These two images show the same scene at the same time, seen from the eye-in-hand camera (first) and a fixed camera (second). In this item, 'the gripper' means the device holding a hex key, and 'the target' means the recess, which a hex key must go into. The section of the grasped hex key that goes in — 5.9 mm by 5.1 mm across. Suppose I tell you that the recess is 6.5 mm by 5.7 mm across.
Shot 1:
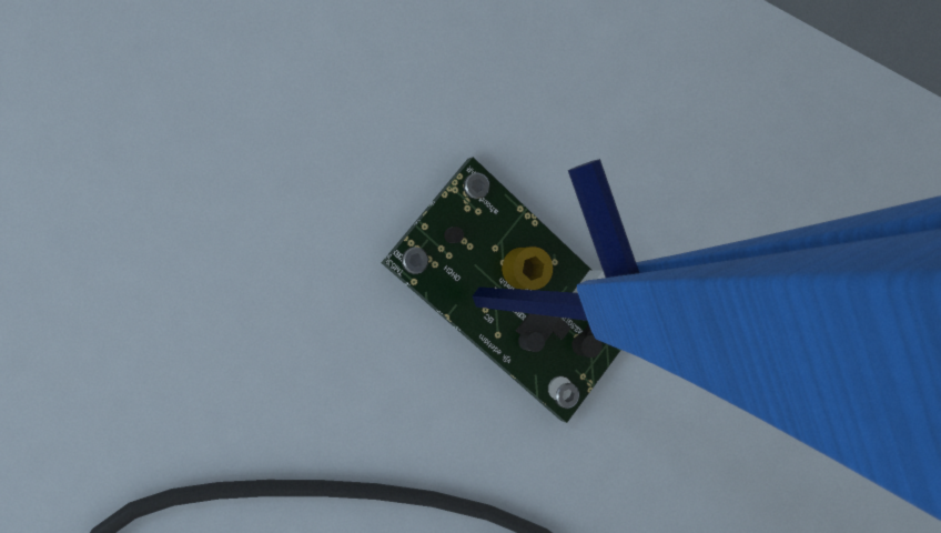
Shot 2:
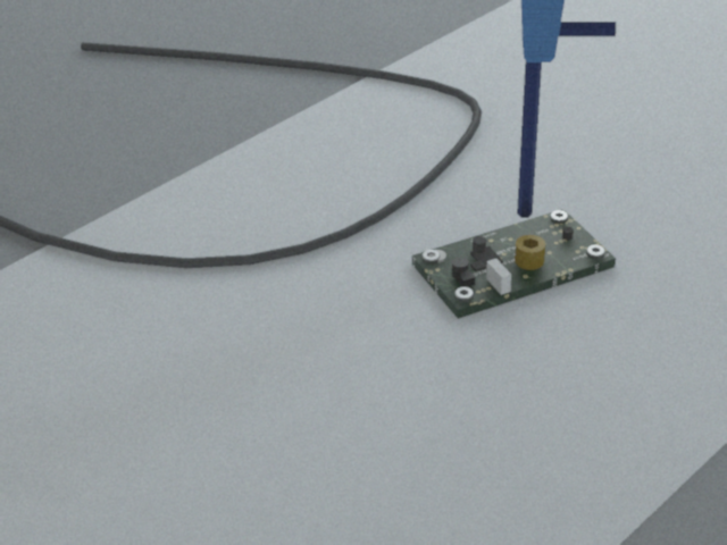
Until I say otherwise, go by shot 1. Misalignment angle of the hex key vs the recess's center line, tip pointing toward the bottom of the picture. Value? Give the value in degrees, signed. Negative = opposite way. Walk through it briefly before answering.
Tip at (482, 297)
50 mm back along its center line: (567, 305)
If it were straight, that would be at (567, 305)
The difference has a component of 0.1 px toward the top of the picture
At about 4.95 px/mm, that's 0.1 / 4.95 = 0.0 mm
Its tail end leans asin(0.0 / 50) = 0° that way
Final answer: 0
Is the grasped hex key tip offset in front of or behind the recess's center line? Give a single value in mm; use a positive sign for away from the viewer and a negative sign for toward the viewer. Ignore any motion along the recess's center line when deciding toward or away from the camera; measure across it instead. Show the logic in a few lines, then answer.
Shot 1: tip at (482, 297), recess at (533, 268)
Shot 2: tip at (524, 214), recess at (530, 243)
Let g be the gap along the axis, d the offset away from shot 1's camera, and s the offset downward in shot 1
s ≈ 8.1 mm
In shot 1 it looks -12.8 mm out along the axis: 0.39 g + 0.92 d - 0.04 s = -12.8
In shot 2 it looks 10.8 mm out along the axis: 0.81 g - 0.56 d + 0.19 s = 10.8
Solving: g = 1.6 mm, d = -14.2 mm
Final answer: -14.2
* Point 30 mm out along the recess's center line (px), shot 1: (585, 268)
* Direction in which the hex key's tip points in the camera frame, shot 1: [-0.33, 0.00, 0.94]
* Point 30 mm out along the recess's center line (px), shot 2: (534, 175)
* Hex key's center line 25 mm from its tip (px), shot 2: (527, 158)
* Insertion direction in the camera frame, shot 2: [0.03, 0.79, 0.61]
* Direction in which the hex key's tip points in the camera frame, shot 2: [0.03, 0.79, 0.61]
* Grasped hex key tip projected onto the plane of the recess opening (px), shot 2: (524, 218)
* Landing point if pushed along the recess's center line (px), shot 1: (480, 297)
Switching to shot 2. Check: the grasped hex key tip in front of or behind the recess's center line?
Behind
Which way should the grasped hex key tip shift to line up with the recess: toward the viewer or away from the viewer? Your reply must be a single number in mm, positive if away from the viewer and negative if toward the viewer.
-16.1
